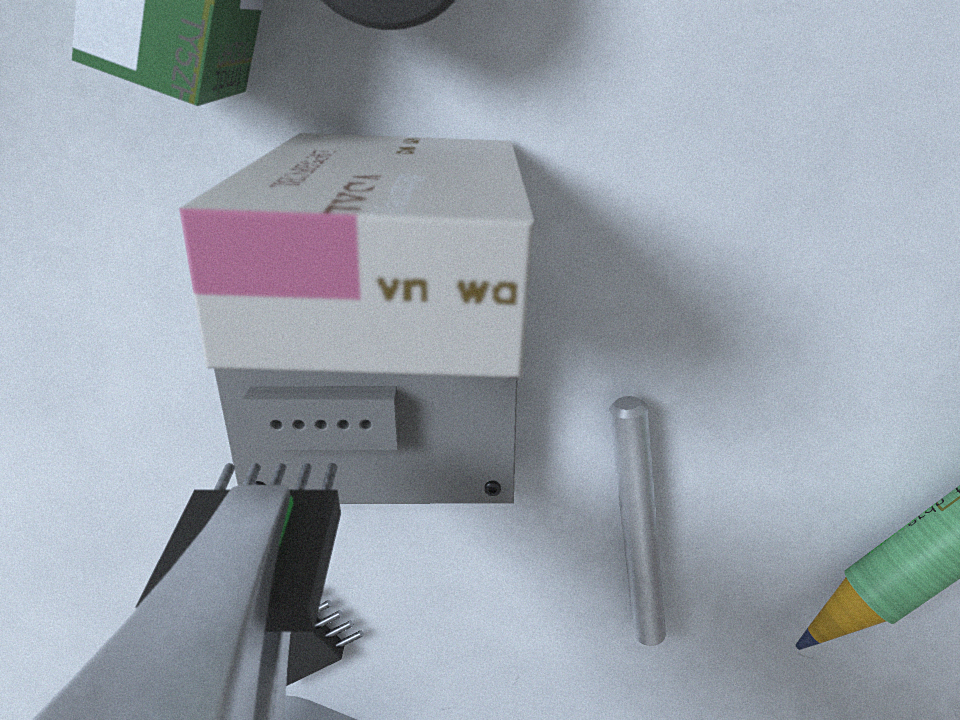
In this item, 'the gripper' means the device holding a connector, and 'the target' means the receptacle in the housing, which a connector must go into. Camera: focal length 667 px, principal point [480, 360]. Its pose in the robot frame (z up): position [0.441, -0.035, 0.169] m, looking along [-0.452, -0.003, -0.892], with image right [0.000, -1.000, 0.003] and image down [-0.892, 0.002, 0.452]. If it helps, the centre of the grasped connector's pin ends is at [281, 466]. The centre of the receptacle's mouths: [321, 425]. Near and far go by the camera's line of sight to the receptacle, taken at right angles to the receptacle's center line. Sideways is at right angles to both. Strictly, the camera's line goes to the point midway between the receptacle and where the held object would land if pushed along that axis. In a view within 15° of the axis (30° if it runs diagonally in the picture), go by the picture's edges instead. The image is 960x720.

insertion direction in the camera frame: [0.00, -0.45, 0.89]
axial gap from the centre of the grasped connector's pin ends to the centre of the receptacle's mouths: 20 mm
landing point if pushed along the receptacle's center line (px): [305, 413]
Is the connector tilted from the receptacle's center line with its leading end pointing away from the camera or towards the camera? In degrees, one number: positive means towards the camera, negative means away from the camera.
6
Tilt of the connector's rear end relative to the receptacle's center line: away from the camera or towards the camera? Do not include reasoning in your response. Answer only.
away
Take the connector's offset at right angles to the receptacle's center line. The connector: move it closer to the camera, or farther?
Farther
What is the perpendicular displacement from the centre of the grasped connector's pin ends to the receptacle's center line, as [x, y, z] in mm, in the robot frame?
[-3.2, -3.3, 0.0]
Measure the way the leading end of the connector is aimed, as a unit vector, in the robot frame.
[0.11, 0.00, -0.99]
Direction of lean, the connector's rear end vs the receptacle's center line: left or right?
right
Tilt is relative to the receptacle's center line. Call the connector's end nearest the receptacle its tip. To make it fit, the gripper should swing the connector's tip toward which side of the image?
Right
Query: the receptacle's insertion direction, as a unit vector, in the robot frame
[0.00, 0.00, -1.00]
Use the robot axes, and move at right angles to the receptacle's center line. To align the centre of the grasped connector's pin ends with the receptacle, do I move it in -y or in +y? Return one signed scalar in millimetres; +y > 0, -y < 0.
-3
